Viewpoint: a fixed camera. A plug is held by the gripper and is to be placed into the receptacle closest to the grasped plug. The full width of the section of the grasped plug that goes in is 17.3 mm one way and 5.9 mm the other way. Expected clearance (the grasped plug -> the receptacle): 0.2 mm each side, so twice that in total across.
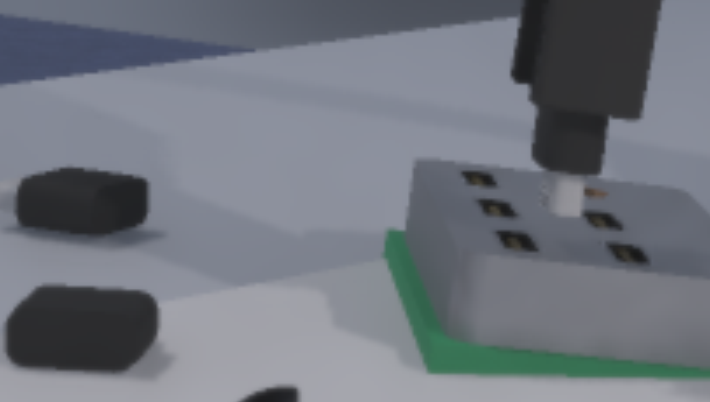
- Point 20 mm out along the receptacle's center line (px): [532, 133]
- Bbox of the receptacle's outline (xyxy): [494, 229, 540, 252]
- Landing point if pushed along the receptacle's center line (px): [554, 245]
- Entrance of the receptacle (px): [516, 241]

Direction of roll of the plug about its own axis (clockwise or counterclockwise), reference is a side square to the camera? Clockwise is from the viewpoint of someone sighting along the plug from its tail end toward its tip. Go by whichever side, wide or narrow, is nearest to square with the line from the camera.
Counterclockwise

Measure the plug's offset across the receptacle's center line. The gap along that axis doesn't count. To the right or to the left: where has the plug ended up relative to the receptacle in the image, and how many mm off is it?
To the right, 7 mm

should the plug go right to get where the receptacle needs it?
no
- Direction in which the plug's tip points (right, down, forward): [-0.14, 0.99, 0.08]
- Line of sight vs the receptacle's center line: 80°
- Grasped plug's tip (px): [559, 210]
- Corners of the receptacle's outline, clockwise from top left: [494, 229], [527, 233], [540, 252], [505, 248]

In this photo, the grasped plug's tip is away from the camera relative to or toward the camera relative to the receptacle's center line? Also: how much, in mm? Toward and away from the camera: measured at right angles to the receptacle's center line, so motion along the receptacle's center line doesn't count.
Unclear from this view: probably between 10 mm toward and 5 mm away. A closer look or another angle would help.
